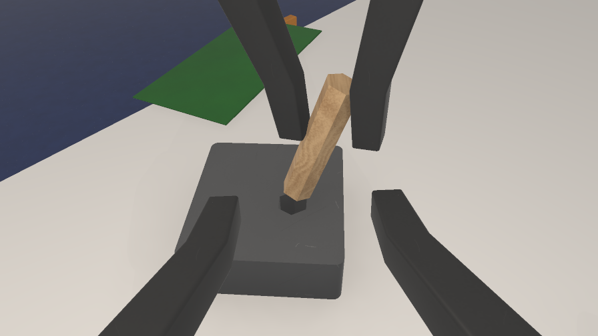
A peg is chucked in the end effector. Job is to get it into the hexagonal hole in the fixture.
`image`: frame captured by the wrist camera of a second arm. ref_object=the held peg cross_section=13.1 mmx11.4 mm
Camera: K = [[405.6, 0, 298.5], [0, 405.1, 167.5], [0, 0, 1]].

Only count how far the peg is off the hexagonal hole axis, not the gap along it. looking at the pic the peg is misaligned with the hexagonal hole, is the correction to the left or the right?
to the left
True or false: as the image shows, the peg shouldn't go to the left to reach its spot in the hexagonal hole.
False
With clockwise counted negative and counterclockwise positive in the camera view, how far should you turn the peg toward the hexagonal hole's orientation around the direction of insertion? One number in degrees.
-4°
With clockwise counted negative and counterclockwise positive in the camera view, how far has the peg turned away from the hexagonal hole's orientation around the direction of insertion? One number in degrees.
+4°
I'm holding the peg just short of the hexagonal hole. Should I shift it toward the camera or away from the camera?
I should shift it toward the camera.
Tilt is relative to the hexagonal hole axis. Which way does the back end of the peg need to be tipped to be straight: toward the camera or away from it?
The back end needs to be tipped away from the camera.
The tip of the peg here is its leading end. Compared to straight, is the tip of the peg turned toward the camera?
No
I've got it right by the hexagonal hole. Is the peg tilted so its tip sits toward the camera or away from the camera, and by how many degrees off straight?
Tip away from the camera, 2°
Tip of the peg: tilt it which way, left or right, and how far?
18° to the right
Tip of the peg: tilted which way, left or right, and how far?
18° to the left
